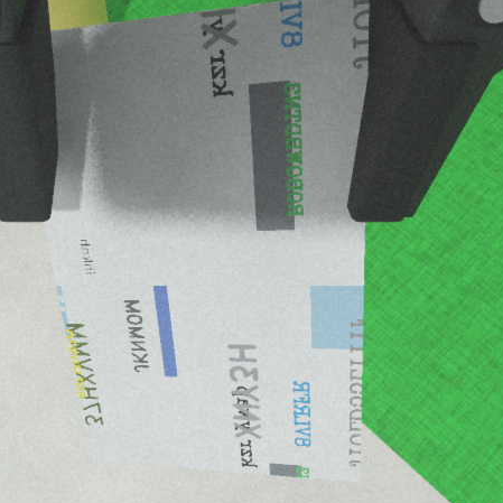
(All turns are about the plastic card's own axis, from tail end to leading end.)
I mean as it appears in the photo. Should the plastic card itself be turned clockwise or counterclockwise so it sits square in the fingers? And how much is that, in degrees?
counterclockwise, 15 degrees
